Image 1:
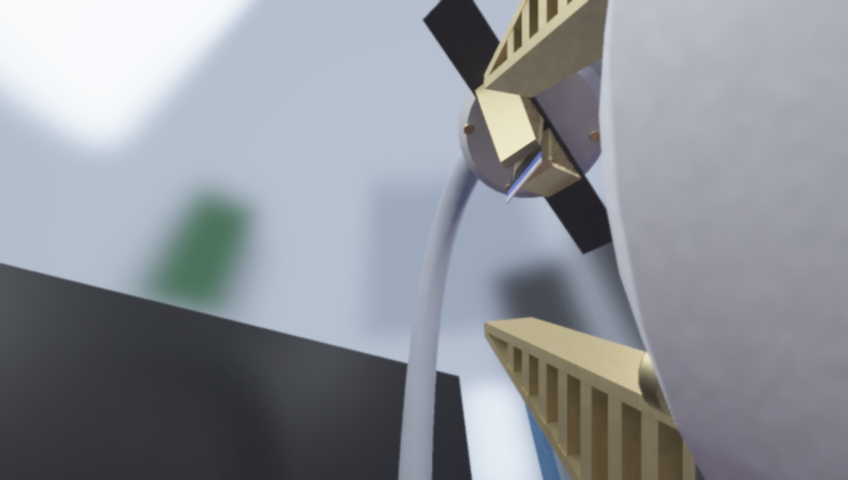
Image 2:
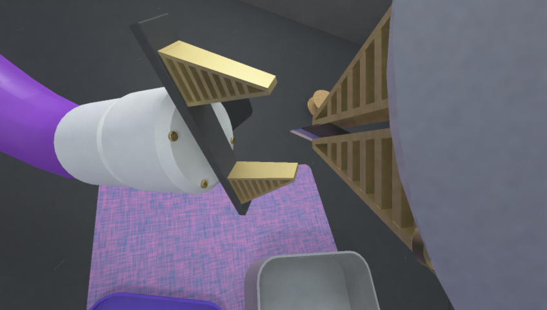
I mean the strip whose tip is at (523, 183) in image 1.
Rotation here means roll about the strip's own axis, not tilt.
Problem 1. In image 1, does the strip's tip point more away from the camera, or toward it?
Toward
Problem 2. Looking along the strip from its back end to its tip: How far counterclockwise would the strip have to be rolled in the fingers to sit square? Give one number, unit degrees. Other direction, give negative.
19.8
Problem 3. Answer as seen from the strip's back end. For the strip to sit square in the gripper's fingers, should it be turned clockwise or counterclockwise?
Counterclockwise
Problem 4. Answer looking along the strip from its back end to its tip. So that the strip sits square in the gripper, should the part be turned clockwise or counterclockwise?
Counterclockwise
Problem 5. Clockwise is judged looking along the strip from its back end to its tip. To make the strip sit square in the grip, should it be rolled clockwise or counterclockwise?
Counterclockwise
